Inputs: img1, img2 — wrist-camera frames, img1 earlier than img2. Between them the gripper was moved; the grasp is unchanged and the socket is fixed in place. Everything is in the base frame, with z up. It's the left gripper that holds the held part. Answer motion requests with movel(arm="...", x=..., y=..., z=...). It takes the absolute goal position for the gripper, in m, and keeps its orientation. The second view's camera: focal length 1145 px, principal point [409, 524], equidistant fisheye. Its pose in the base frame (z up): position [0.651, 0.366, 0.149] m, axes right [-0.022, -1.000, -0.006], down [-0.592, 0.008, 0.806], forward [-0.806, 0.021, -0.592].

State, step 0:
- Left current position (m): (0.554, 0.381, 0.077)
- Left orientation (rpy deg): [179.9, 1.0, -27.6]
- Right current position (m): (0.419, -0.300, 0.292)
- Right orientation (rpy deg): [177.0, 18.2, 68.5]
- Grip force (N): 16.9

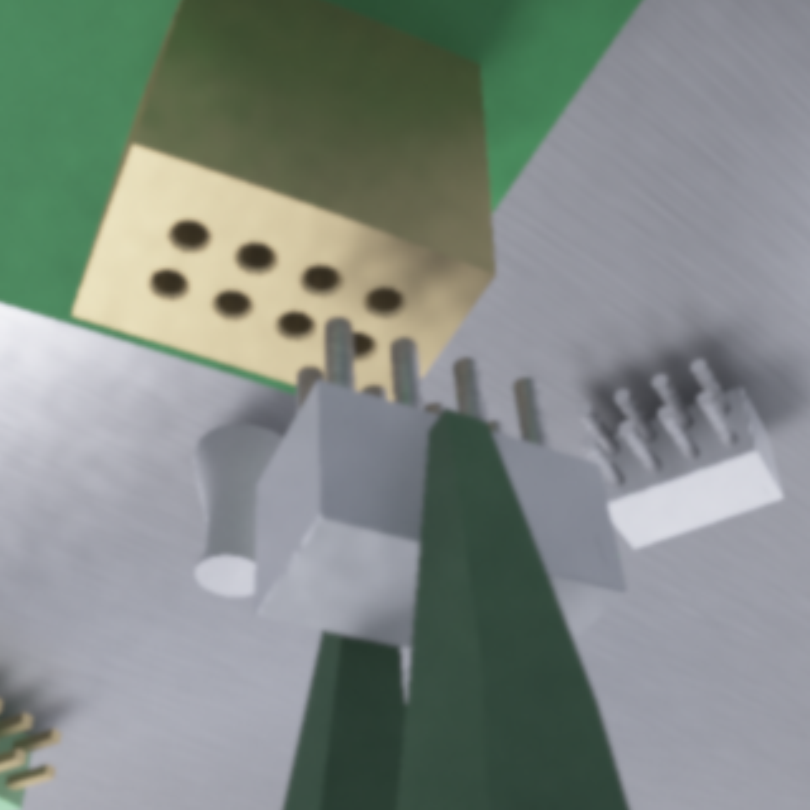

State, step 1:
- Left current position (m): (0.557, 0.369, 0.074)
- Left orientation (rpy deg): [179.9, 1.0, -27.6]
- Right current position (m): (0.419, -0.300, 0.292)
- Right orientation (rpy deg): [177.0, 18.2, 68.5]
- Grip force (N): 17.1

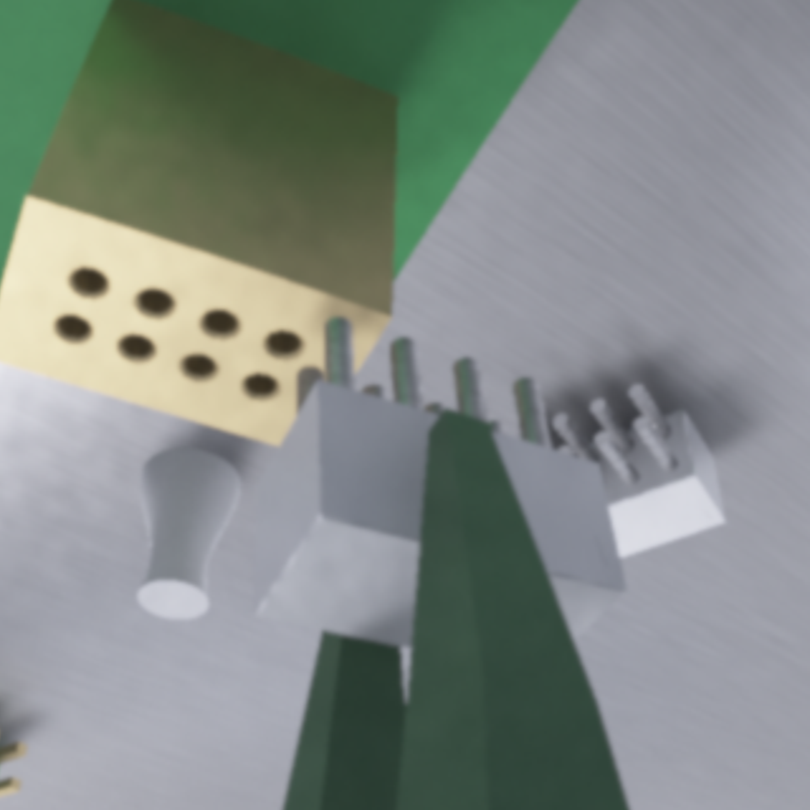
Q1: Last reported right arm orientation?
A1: [177.0, 18.2, 68.5]
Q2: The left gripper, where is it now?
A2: (0.557, 0.369, 0.074)
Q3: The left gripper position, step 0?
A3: (0.554, 0.381, 0.077)
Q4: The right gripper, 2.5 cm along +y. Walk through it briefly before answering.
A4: Now at (0.419, -0.300, 0.292)
Move by (0.000, 0.025, 0.000)
x: 0.419 + 0.000 = 0.419
y: -0.300 + 0.025 = -0.275
z: 0.292 + 0.000 = 0.292
Final answer: movel(arm="right", x=0.419, y=-0.275, z=0.292)
